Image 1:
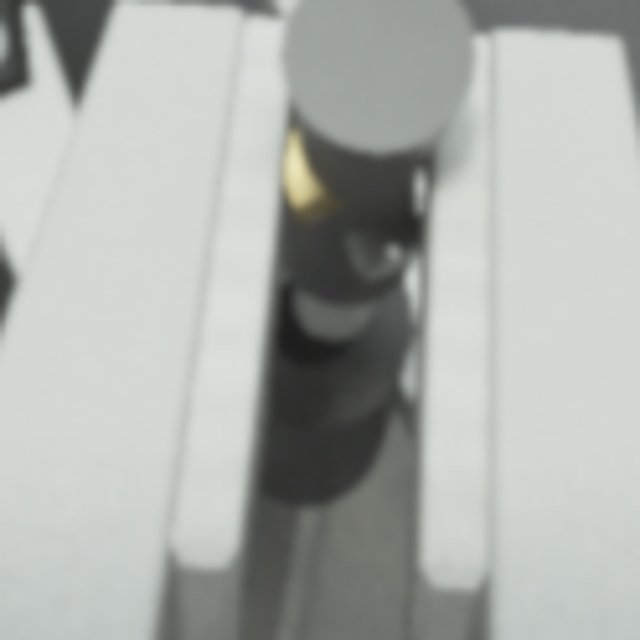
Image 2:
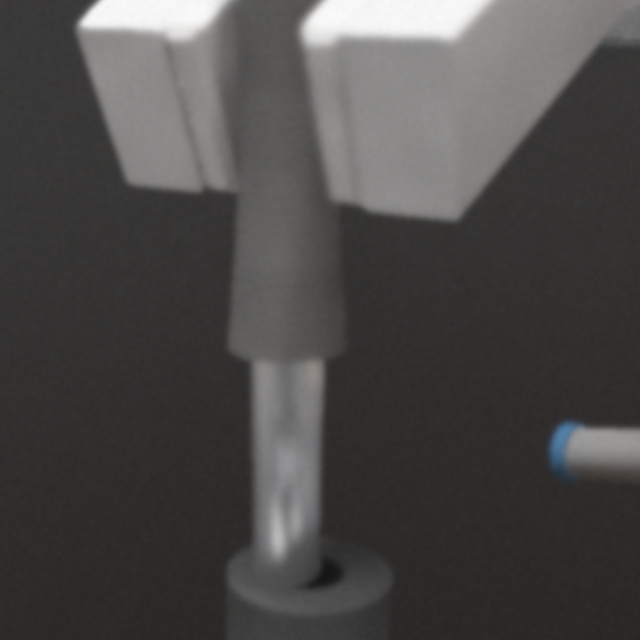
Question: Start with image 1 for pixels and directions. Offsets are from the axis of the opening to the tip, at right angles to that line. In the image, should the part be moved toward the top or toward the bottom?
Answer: Bottom
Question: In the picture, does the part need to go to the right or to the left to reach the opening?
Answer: It needs to go to the left.
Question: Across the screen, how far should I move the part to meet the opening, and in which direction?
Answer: 1.2 mm to the left
